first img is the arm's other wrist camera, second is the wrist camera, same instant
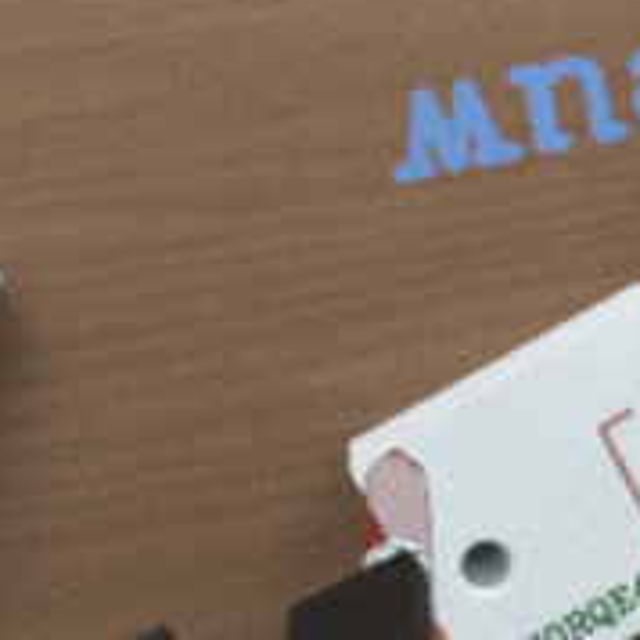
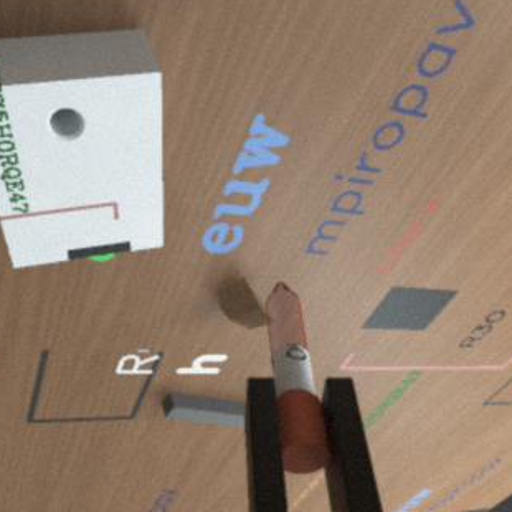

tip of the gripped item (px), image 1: (395, 455)
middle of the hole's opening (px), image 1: (486, 567)
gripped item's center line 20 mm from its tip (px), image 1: (398, 535)
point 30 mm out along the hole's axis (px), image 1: (502, 614)
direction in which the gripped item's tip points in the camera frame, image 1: [-0.09, -0.38, 0.92]
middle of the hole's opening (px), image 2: (66, 124)
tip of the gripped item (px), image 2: (280, 284)
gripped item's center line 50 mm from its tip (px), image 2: (300, 436)
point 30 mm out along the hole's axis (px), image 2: (79, 182)
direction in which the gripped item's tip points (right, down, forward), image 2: [0.00, -0.70, 0.71]
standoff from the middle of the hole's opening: 81 mm
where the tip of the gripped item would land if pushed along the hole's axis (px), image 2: (201, 112)
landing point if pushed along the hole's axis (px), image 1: (383, 373)
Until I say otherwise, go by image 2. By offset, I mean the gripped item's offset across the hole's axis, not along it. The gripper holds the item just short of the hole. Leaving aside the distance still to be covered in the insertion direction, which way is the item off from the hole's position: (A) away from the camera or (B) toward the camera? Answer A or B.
A
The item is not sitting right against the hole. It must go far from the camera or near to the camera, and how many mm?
Near to the camera, by 12 mm.
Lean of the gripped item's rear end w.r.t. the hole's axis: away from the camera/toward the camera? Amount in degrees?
toward, 13°
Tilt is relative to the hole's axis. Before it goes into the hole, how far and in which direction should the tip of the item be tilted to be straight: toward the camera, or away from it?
13° toward the camera
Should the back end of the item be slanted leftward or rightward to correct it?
It should be slanted rightward.
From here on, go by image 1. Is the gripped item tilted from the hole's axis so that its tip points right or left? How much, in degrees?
right, 1°
